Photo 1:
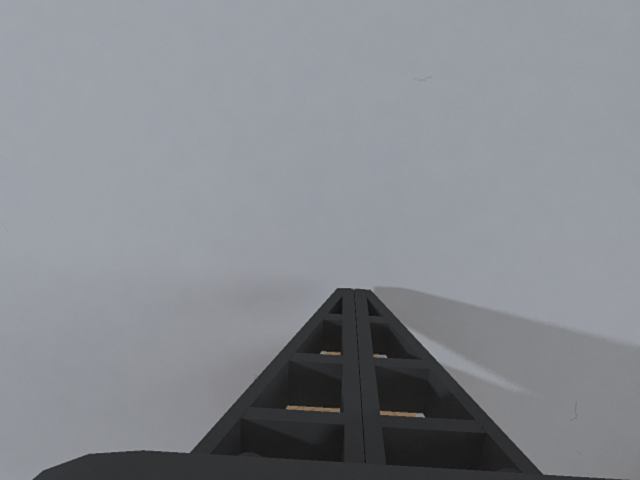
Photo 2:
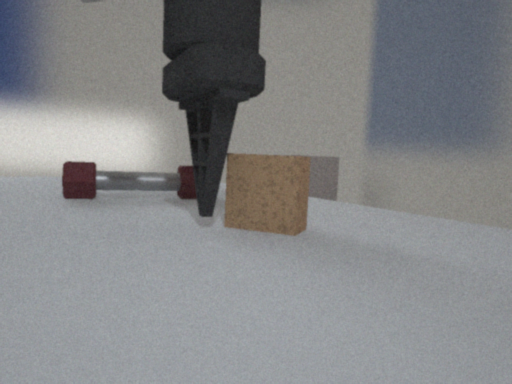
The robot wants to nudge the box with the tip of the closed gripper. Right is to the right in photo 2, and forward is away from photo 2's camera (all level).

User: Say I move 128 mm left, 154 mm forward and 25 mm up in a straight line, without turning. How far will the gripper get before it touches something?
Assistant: All the way
